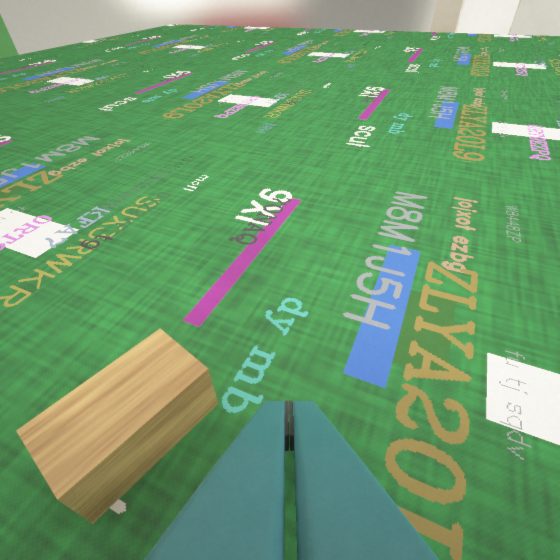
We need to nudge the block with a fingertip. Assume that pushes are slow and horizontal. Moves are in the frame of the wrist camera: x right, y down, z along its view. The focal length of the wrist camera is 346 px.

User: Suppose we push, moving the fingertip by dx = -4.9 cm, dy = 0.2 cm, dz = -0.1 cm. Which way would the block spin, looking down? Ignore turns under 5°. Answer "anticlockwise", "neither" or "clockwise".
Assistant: anticlockwise
